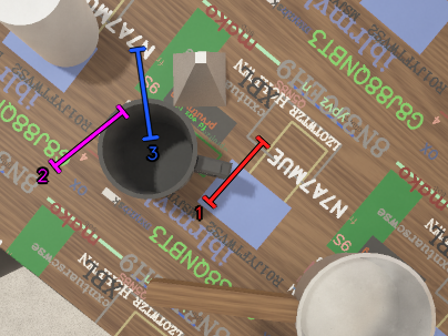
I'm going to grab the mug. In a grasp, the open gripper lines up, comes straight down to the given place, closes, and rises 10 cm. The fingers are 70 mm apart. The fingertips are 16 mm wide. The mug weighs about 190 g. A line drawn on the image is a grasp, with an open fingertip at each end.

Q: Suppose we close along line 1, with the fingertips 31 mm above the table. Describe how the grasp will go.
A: It slips out as the fingers close.
